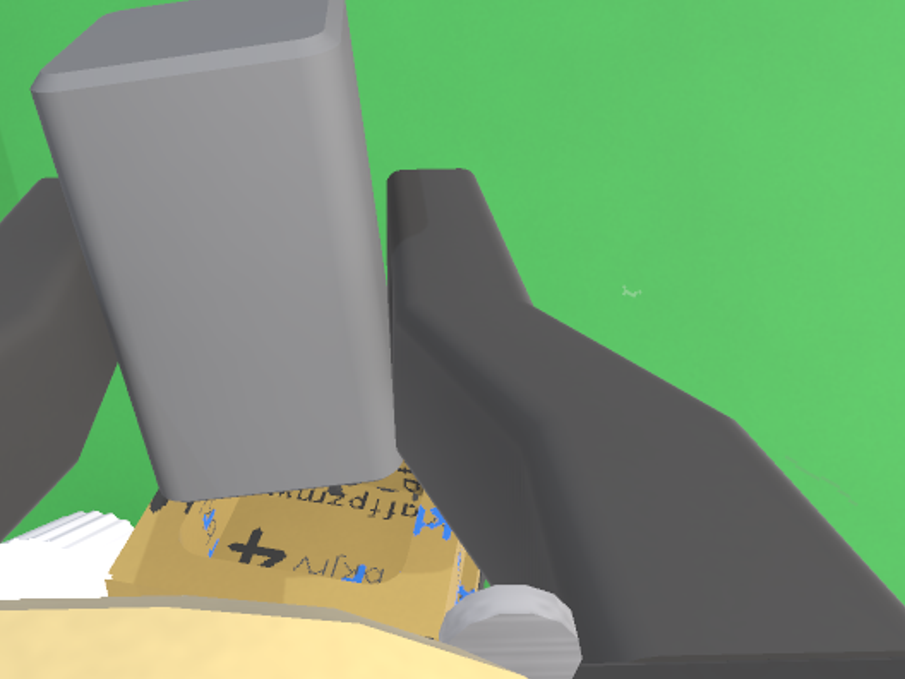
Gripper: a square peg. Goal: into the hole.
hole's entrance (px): (313, 485)
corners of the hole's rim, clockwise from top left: (247, 405), (438, 430), (399, 589), (167, 550)
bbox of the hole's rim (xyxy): [167, 405, 438, 589]
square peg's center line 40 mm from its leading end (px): (216, 95)
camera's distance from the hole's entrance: 11.9 cm
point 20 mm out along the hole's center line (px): (305, 358)
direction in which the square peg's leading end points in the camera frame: [0.14, 0.87, 0.47]
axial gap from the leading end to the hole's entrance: 0.013 m
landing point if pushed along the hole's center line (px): (295, 504)
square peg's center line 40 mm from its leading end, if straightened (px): (262, 95)

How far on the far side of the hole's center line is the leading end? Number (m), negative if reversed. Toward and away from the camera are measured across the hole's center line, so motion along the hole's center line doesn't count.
-0.003

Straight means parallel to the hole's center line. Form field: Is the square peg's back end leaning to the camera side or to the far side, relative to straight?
The back end leans 2° to the far side.

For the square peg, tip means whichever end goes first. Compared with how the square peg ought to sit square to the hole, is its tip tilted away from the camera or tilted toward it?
Toward it

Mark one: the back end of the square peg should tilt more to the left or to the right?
right

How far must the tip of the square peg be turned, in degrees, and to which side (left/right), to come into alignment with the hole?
7 degrees, left

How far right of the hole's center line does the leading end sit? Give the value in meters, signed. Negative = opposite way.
-0.002

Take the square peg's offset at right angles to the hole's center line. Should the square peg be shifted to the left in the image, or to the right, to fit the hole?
It should be shifted to the right.

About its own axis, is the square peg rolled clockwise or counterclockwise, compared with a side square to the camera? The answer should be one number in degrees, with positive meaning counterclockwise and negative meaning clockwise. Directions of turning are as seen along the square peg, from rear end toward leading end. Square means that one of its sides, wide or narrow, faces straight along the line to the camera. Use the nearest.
-12

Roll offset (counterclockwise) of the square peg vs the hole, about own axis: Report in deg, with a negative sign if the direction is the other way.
13

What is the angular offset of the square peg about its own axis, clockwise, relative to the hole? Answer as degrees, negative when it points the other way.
-13
